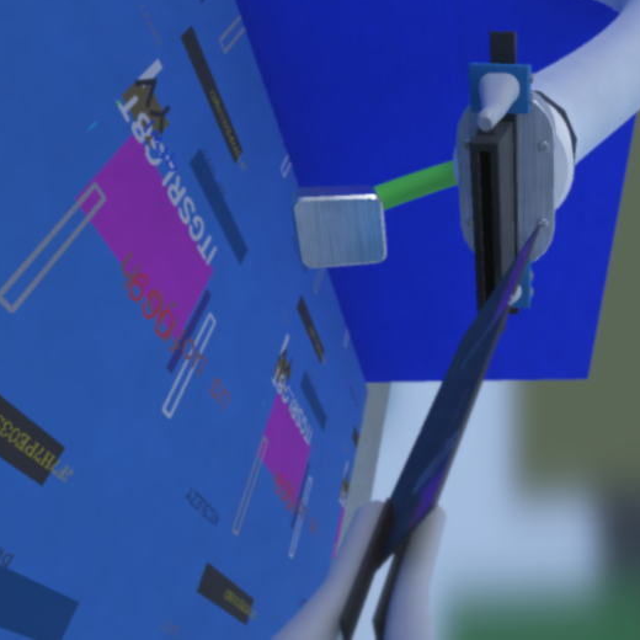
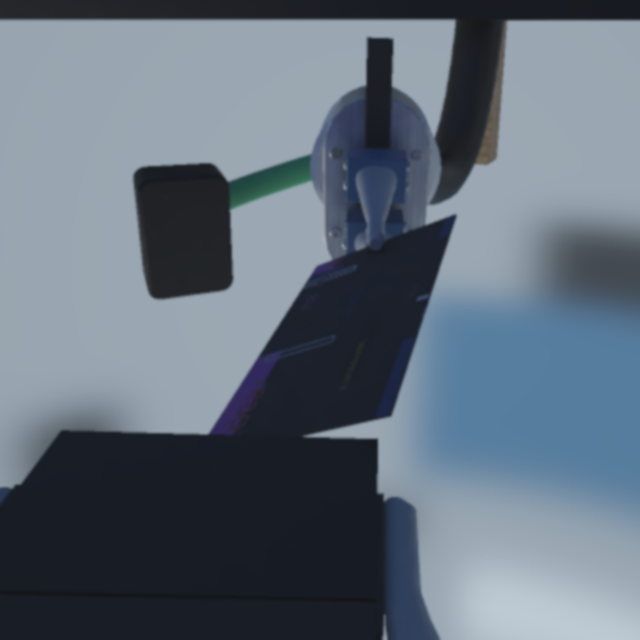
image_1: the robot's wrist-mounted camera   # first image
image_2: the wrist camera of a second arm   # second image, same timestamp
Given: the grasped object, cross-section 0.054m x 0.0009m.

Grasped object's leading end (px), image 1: (497, 286)
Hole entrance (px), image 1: (487, 245)
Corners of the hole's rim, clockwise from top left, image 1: (478, 151), (490, 151), (495, 326), (485, 326)
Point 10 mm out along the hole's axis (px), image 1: (483, 256)
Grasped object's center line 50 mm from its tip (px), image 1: (444, 413)
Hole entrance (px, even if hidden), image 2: (222, 450)
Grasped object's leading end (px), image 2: (282, 440)
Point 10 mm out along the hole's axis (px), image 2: (234, 418)
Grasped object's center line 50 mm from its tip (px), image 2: (351, 305)
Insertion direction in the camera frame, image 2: [0.01, 0.40, -0.92]
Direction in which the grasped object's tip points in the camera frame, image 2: [-0.24, 0.52, -0.82]
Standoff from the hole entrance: 7.8 mm
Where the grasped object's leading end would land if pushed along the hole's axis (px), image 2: (276, 465)
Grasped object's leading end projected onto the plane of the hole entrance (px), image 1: (500, 277)
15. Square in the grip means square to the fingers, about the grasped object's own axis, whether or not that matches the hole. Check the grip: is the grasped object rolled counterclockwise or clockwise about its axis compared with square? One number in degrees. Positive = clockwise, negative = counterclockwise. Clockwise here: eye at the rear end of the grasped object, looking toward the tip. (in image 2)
29
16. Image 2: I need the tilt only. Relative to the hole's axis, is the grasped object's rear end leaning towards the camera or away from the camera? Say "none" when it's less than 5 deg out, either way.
Towards
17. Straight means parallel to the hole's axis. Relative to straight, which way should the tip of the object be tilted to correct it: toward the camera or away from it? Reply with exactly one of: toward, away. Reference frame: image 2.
toward
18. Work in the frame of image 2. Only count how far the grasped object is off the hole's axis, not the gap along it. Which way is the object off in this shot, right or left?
It's off to the right.
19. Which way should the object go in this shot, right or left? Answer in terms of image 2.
It should go left.
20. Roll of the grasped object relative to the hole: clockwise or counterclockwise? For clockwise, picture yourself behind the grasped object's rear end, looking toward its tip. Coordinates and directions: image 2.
Clockwise
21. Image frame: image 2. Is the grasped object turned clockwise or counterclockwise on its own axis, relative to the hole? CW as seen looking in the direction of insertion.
Clockwise
